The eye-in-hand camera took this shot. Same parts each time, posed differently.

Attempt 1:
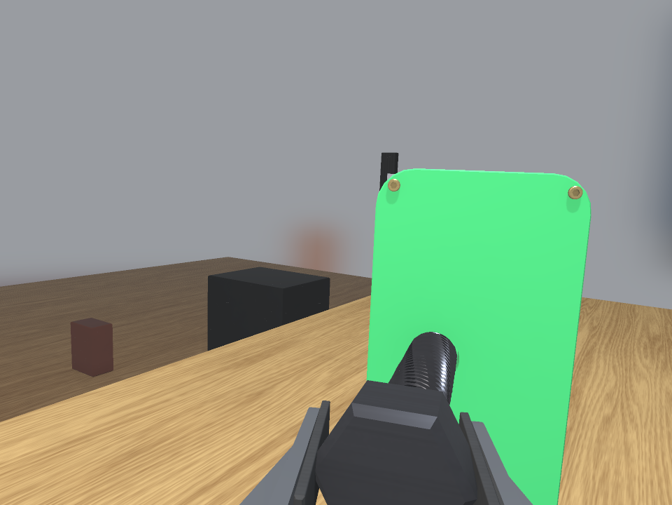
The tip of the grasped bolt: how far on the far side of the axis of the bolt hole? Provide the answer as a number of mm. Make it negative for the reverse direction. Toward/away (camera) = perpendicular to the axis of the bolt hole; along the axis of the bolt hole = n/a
-1.9
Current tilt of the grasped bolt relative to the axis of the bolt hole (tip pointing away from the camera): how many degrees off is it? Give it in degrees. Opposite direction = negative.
3.7

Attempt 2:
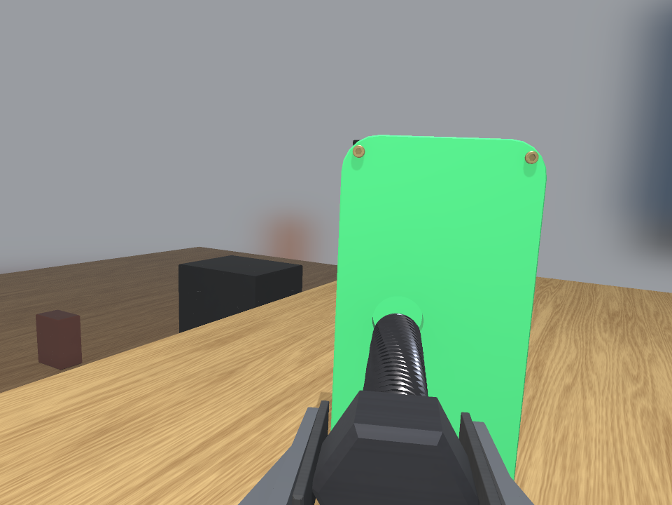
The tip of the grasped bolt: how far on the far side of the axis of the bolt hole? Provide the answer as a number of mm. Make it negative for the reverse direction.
2.9
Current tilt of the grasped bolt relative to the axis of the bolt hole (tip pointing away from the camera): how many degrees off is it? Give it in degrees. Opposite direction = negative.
-1.6

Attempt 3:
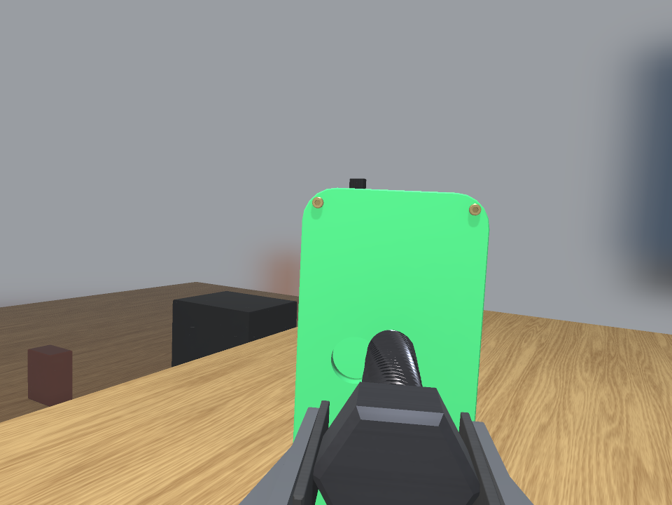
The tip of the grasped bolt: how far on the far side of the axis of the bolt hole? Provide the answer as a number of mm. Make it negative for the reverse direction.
-8.0
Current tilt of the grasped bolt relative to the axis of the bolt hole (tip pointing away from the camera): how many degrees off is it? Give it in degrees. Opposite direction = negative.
0.0

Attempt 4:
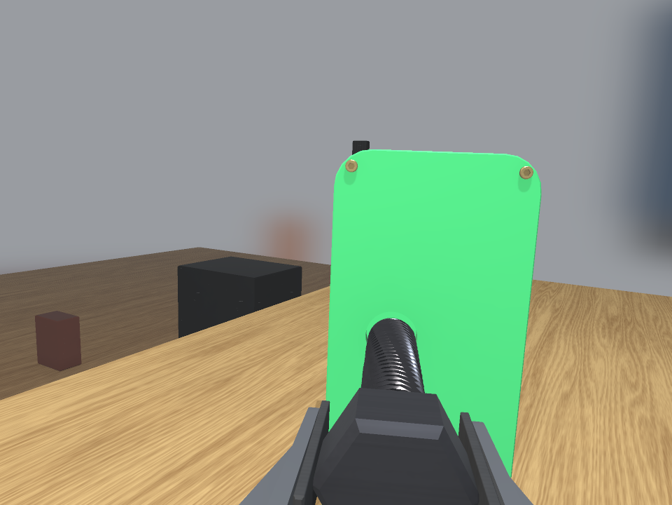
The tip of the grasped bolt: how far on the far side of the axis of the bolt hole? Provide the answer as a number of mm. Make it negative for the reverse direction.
0.0
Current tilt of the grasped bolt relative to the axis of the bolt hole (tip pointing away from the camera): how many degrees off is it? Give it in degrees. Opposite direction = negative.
0.0
